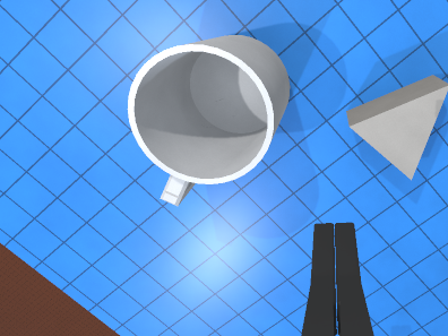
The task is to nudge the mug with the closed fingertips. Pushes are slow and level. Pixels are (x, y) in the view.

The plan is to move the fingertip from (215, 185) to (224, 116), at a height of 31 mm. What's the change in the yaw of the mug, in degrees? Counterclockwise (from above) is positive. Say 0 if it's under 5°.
0
